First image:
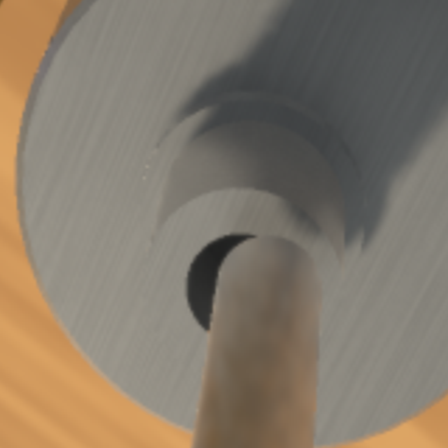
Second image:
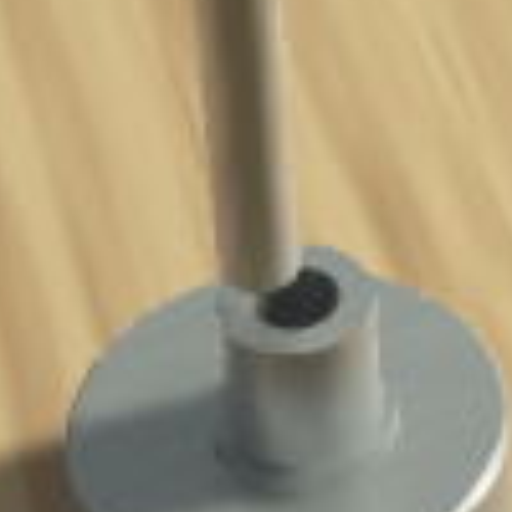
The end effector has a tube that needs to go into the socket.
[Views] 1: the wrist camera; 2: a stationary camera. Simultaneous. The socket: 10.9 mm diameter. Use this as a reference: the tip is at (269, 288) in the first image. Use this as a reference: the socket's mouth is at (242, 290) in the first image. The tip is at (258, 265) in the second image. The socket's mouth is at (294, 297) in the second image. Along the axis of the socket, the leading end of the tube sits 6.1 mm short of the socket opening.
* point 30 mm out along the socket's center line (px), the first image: (224, 433)
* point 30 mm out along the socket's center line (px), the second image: (279, 107)
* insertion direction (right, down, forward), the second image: [0.00, 0.82, 0.57]
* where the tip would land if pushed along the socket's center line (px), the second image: (261, 302)
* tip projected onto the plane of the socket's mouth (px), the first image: (272, 262)
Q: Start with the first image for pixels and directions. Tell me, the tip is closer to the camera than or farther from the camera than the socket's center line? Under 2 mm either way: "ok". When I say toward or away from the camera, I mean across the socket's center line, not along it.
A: closer
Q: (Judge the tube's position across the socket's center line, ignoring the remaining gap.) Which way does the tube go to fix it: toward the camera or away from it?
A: Away from the camera, 3.1 mm.
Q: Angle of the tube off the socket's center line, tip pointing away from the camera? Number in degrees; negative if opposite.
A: 0
